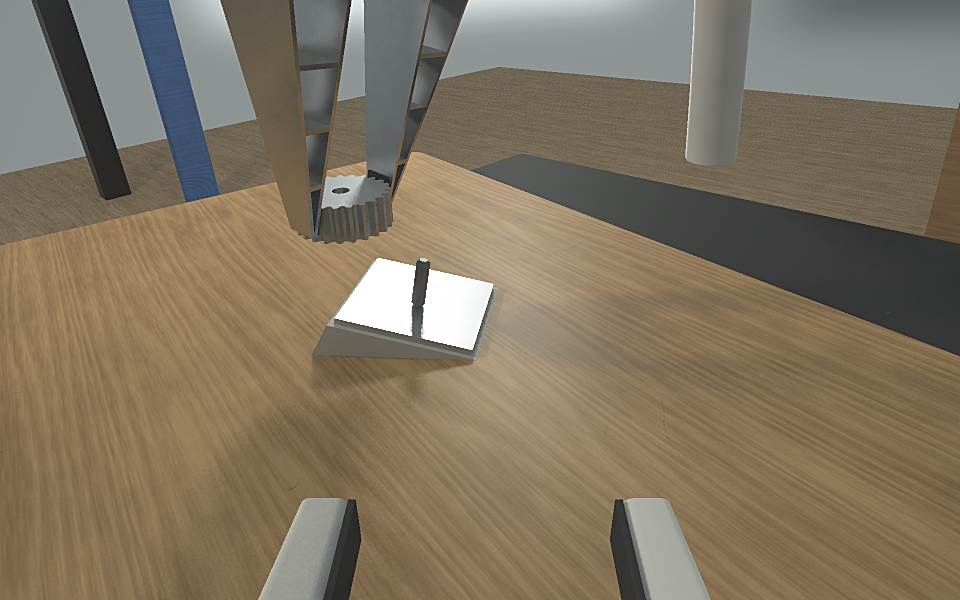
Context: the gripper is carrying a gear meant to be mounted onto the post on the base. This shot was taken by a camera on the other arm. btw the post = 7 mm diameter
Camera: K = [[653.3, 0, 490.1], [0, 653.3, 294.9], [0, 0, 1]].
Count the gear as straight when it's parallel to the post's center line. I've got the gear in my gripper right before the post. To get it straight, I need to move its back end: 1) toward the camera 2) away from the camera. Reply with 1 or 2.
1
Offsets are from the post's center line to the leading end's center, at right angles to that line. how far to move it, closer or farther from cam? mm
closer, 12 mm
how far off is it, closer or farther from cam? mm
farther, 12 mm
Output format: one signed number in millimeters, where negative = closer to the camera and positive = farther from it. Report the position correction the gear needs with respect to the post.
-12
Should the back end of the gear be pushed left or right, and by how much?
Right, 10°
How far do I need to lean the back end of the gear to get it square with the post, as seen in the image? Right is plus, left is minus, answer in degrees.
10°
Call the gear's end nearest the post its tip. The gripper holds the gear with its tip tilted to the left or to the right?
The tip is tilted to the right.
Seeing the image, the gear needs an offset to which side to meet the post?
The right
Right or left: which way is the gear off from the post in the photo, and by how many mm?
Left, 39 mm
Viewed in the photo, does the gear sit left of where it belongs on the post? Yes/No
Yes
